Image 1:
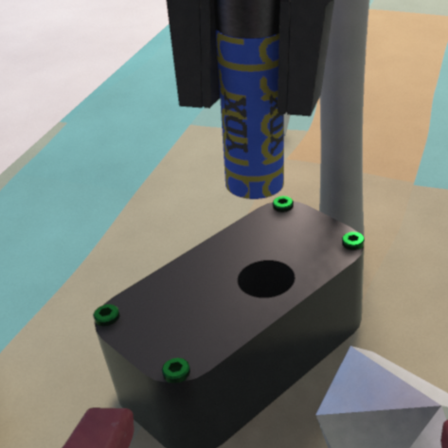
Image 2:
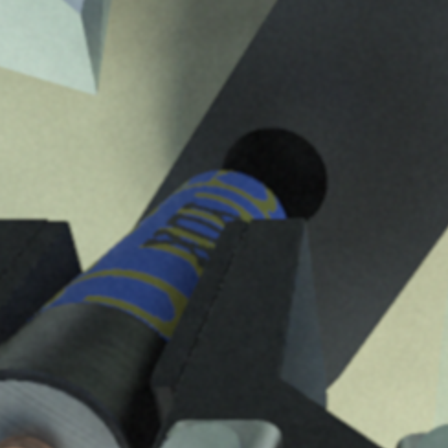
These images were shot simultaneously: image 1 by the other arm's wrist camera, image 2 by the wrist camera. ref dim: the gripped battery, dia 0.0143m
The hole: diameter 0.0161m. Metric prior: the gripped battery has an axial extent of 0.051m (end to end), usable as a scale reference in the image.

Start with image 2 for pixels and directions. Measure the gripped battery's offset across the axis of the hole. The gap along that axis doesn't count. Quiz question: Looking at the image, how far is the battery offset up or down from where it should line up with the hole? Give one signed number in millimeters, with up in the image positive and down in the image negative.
+1.5 mm

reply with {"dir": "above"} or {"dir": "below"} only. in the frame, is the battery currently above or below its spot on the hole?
{"dir": "above"}

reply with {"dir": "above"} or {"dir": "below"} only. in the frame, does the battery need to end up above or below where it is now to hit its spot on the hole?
{"dir": "below"}

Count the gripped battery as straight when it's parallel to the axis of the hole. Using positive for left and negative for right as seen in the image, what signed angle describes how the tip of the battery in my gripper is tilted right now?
-3°

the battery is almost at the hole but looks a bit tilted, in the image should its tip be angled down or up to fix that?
its tip should be angled down.
